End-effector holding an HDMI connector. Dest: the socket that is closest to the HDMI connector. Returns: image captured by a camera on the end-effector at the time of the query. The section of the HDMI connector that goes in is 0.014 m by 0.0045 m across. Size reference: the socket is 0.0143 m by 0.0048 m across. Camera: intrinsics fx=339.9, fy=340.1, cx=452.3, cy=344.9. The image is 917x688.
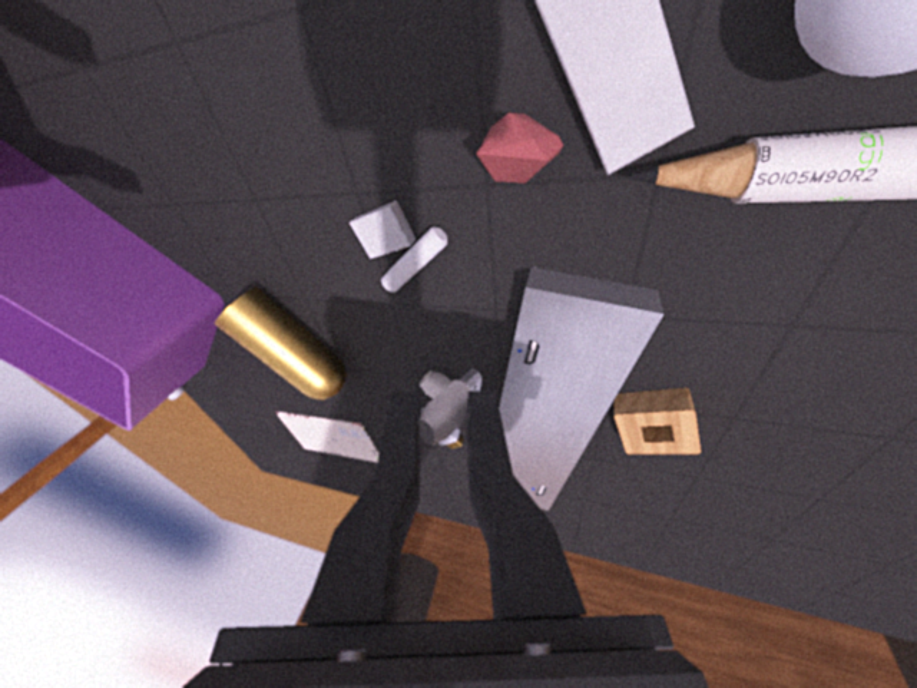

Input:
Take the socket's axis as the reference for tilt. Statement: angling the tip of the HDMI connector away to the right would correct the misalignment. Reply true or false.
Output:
false
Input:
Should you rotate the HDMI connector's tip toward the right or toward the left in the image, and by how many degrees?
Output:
Toward the left, 20°
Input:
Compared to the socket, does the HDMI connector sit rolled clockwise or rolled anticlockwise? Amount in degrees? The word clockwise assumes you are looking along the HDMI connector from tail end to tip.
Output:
Anticlockwise, 1°
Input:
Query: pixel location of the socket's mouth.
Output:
(531, 353)
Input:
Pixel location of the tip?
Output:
(475, 384)
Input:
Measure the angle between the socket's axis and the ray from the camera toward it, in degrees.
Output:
43°
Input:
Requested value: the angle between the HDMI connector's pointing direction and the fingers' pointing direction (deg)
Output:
40°
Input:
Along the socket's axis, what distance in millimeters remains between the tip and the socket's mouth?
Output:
23.2 mm
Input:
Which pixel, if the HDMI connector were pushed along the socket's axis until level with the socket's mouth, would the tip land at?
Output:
(488, 344)
